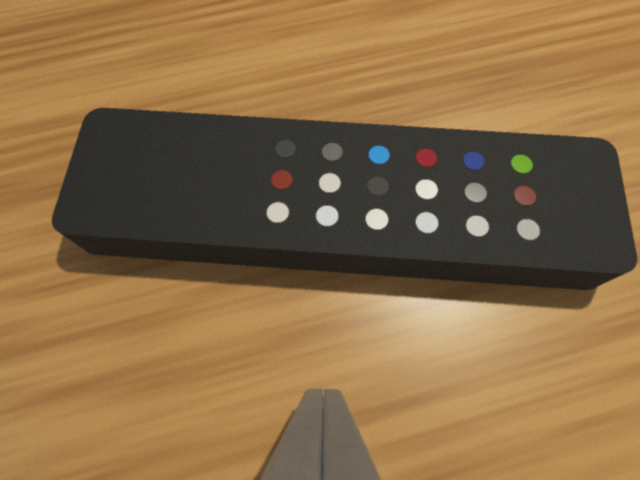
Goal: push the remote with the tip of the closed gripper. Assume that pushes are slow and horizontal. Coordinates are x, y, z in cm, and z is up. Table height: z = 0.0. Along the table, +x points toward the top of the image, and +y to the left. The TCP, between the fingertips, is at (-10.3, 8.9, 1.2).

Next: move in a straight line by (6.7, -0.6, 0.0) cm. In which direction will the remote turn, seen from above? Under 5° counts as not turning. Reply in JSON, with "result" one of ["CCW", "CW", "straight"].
{"result": "straight"}

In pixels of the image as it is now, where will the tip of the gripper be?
(339, 190)

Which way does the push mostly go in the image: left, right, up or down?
up

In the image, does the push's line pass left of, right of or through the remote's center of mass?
Through it

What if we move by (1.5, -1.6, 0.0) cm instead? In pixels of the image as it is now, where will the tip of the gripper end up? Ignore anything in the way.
(376, 341)

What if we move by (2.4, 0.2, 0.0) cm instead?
(318, 313)
